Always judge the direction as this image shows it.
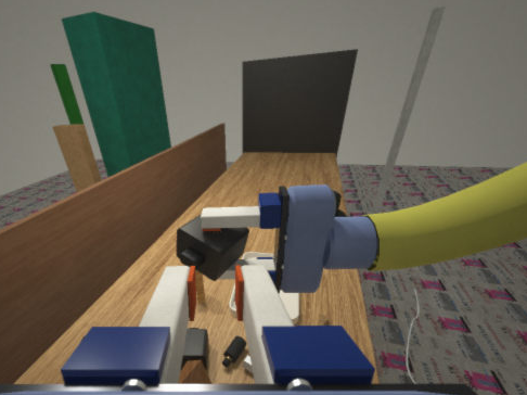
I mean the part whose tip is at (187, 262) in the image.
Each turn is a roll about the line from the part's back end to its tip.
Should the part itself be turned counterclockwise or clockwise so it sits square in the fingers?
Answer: Counterclockwise
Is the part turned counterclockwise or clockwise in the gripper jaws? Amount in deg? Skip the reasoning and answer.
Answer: 14° clockwise
